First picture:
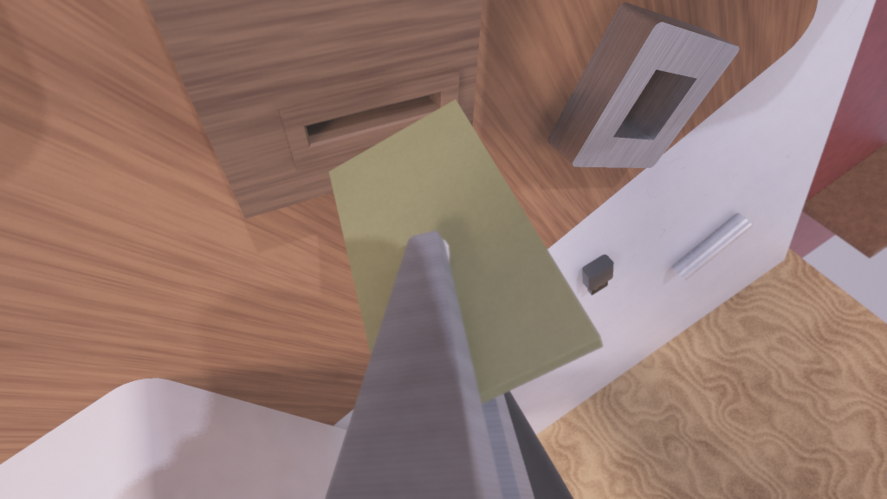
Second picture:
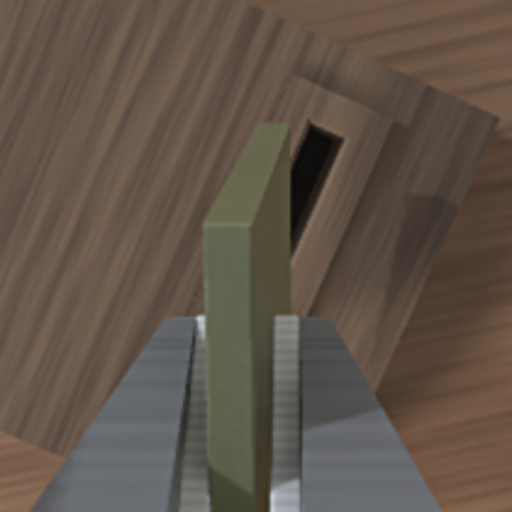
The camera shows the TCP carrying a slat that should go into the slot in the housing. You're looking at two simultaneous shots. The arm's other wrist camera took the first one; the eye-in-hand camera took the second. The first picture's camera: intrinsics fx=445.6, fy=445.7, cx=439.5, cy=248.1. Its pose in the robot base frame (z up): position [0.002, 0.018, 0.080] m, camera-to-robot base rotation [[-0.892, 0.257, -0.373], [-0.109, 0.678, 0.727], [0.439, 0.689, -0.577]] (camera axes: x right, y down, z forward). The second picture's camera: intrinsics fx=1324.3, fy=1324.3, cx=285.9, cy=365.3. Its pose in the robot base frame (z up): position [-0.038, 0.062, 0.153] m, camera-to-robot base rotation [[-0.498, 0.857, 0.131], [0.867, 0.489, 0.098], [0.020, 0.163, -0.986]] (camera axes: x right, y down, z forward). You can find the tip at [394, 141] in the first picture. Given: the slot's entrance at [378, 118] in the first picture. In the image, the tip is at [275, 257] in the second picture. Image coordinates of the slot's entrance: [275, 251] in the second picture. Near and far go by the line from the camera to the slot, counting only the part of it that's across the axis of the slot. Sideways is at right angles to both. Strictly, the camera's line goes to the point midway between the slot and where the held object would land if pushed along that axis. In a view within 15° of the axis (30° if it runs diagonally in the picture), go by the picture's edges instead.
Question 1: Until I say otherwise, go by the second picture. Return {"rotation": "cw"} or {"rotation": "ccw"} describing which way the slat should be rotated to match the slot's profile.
{"rotation": "cw"}

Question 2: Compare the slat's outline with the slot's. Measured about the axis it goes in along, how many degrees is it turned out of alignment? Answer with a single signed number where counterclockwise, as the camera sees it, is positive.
+23.8 degrees

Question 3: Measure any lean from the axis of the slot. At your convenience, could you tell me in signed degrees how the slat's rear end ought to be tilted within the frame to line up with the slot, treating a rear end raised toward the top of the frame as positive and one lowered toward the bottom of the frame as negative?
+7.9°

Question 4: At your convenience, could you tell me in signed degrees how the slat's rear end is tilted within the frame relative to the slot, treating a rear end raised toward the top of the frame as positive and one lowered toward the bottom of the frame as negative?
-7.9°

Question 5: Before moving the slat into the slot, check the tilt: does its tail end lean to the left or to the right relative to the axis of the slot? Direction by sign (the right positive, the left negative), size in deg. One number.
-4.0

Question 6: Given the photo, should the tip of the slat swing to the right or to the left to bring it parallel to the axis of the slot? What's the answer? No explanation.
Left

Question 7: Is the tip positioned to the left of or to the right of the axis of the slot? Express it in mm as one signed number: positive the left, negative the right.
+0.1

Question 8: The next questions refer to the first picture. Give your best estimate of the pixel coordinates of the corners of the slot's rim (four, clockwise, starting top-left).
[306, 127], [441, 93], [441, 110], [311, 145]

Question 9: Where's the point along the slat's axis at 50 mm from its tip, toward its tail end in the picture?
[483, 362]

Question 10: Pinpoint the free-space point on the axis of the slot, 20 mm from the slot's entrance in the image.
[417, 174]

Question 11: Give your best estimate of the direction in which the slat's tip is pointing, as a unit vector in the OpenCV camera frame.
[-0.30, -0.73, 0.62]

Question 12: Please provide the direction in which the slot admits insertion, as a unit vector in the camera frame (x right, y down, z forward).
[-0.44, -0.69, 0.58]

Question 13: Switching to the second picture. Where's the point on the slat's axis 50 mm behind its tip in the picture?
[235, 409]

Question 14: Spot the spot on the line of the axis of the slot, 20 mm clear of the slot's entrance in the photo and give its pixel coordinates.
[277, 267]

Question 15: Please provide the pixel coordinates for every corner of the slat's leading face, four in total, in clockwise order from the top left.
[259, 122], [290, 123], [291, 384], [261, 384]

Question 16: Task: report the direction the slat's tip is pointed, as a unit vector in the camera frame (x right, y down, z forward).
[0.05, -0.30, 0.95]

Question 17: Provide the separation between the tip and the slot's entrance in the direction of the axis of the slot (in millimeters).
9.0 mm

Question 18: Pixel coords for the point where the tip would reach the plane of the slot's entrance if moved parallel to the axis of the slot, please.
[274, 251]

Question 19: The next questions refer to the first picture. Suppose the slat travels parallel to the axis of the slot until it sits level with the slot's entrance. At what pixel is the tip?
[378, 118]
